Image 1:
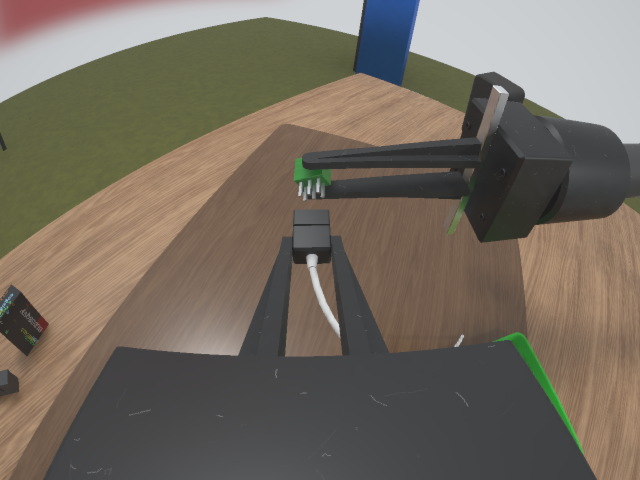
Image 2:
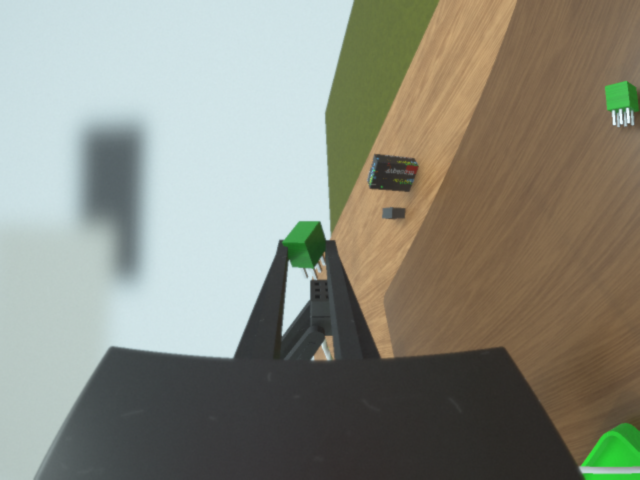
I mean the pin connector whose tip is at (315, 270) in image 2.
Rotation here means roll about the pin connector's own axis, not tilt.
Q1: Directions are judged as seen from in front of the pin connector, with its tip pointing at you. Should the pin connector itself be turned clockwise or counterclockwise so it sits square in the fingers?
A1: Clockwise
